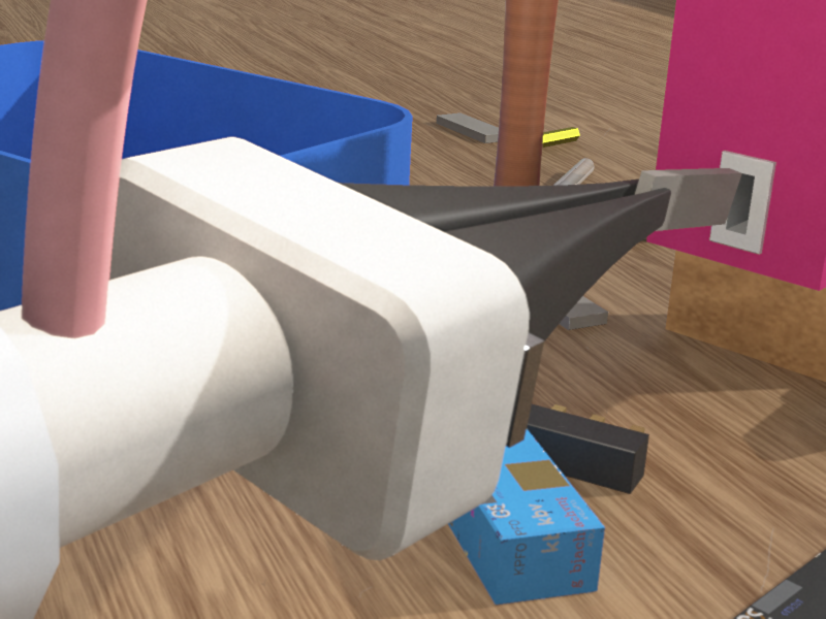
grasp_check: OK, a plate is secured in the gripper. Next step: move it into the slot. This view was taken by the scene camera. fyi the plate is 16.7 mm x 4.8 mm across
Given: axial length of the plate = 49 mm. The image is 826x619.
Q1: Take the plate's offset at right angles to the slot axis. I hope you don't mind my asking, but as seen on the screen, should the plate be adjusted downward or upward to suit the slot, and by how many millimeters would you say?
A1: Downward, 3 mm

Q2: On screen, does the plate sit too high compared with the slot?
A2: Yes

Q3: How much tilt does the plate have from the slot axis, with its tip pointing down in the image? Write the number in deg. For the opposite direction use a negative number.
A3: 8.6

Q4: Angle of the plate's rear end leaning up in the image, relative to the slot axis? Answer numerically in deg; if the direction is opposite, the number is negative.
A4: 8.6

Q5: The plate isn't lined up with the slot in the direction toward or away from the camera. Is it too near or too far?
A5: Too far

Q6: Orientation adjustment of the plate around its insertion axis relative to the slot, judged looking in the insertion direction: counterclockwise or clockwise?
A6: counterclockwise

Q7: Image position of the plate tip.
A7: (727, 196)

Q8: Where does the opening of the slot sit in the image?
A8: (740, 203)

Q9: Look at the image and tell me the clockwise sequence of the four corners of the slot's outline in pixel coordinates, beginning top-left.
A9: (734, 171), (755, 176), (745, 234), (725, 229)

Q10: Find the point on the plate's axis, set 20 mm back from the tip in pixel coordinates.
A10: (693, 198)

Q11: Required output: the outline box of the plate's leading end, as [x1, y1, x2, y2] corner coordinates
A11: [712, 167, 742, 224]

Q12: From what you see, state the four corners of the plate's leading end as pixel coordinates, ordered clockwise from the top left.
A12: (729, 167), (742, 173), (725, 224), (712, 218)

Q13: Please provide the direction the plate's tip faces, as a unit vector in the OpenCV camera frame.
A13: [0.68, -0.10, 0.73]

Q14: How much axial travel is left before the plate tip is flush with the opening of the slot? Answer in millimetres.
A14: 3 mm

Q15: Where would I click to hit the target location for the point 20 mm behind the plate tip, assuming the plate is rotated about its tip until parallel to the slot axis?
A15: (695, 208)

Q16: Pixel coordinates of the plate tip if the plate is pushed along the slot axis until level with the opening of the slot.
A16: (732, 194)
